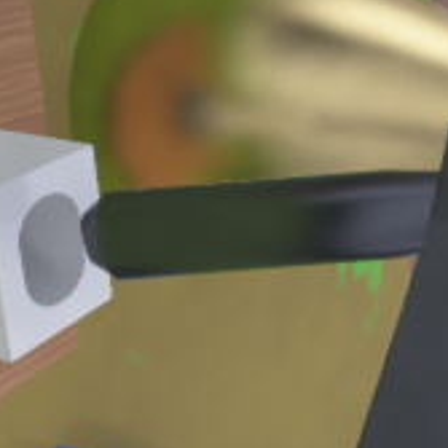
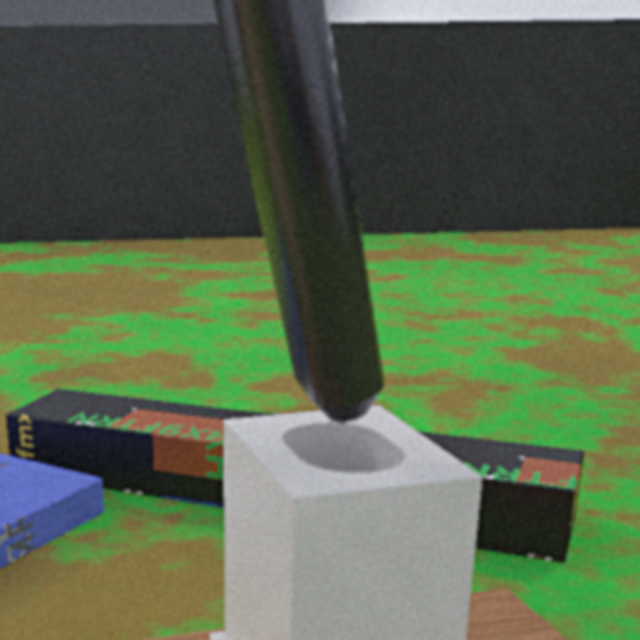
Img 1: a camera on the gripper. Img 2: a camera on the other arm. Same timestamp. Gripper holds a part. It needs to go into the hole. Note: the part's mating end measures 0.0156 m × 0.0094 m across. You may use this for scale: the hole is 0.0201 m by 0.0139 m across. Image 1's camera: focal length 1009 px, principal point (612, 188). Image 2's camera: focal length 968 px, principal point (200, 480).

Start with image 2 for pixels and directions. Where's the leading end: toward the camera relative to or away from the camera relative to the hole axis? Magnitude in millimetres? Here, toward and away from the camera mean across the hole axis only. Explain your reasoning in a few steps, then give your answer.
Image 2: leading end at (342, 404), hole at (341, 446)
Image 1: leading end at (91, 237), hole at (53, 250)
Let g be the gap along the axis, d the offset away from image 2's camera, and s the offset to the right in image 2
s ≈ -0.1 mm
In image 2 it looks 5.3 mm out along the axis: 0.94 g + 0.33 d = 5.3
In image 1 it looks -3.3 mm across the axis (down is positive): 0.99 d + 0.16 s = -3.3
Solving: g = 6.8 mm, d = -3.3 mm
So: 3.3 mm toward
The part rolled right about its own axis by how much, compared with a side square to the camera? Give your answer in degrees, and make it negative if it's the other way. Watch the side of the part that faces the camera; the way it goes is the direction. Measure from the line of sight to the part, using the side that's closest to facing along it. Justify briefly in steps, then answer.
Across its leading end, its midline runs from (321, 411) to (363, 397)
Square to the camera, that would run from (320, 408) to (364, 399)
So it's rolled about 15° right
So: 15
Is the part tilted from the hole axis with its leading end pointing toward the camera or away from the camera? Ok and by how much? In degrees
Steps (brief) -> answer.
If it were straight, the part would be seen about 73° from end-on
It's seen about 60° from end-on
Its back end leans 73 - 60 = 13° toward the camera, so its leading end points away from the camera
So: 13 degrees away
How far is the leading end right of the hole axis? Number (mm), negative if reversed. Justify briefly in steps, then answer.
Leading end at (342, 404), hole at (341, 446)
Gap along the axis ≈ 6.8 mm
Pushed straight in, it lands at (340, 454)
Its miss has a component of 0.9 px left
Scale that way ≈ 7.73 px/mm
Offset = 0.9 / 7.73 = 0.1 mm
So: -0.1
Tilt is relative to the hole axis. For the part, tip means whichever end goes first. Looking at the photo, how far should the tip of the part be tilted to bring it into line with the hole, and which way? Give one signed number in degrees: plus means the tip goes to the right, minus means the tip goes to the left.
-11°
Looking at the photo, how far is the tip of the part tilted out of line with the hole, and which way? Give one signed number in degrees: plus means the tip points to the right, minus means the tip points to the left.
11°
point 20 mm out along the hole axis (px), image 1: (157, 269)
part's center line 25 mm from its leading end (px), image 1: (239, 226)
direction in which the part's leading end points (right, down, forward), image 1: [-1.00, 0.08, 0.00]
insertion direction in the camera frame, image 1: [-0.97, -0.15, 0.19]
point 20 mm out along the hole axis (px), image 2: (348, 294)
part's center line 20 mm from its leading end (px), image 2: (315, 256)
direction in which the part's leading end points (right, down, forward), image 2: [0.24, 0.81, 0.54]
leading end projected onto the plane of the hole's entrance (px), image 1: (57, 231)
